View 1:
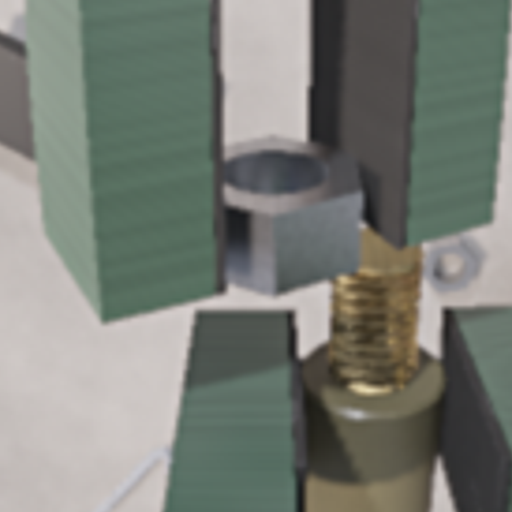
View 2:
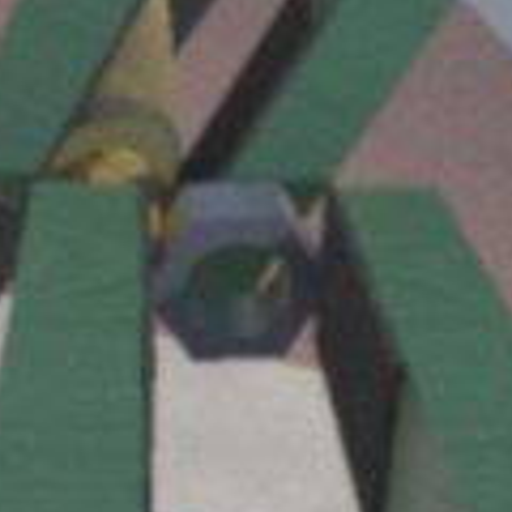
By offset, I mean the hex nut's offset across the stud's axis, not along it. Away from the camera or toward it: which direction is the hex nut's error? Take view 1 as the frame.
Toward the camera.
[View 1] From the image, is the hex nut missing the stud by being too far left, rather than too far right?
Yes
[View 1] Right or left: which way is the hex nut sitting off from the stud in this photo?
left
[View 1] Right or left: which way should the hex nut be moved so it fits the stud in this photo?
right
